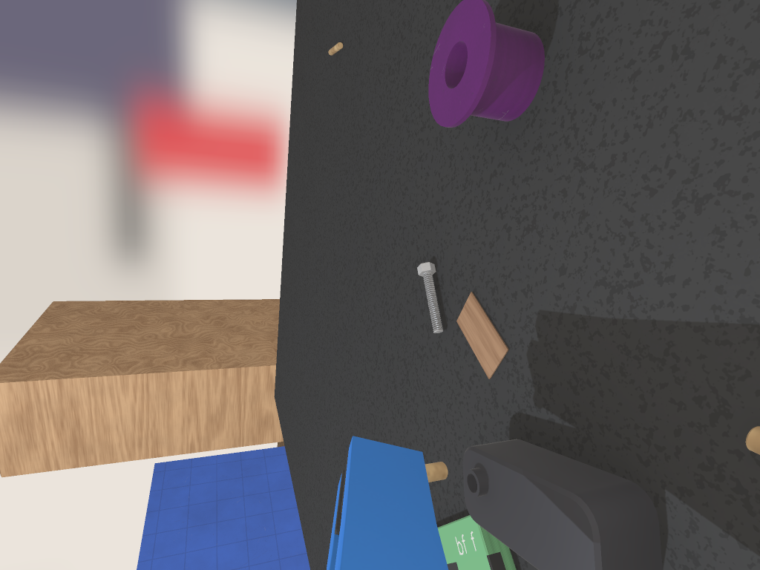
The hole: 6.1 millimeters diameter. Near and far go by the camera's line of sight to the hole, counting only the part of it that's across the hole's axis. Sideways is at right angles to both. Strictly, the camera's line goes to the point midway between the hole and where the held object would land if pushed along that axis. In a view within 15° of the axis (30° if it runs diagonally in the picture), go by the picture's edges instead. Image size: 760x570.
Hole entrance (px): [472, 483]
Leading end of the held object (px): [443, 470]
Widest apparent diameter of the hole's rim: 20 px
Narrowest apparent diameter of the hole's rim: 9 px
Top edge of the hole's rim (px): [469, 473]
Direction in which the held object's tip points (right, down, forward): [0.85, 0.09, 0.52]
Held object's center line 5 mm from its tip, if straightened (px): [429, 472]
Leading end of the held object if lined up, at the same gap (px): [439, 489]
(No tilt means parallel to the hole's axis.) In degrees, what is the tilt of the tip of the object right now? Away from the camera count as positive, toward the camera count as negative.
+11.5°
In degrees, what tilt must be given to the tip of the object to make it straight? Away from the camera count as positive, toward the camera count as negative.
-11.5°
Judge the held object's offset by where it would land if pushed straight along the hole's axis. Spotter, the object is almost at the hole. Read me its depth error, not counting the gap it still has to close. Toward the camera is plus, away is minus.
+5.5 mm
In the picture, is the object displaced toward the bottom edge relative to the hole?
No
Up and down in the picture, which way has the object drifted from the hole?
Up
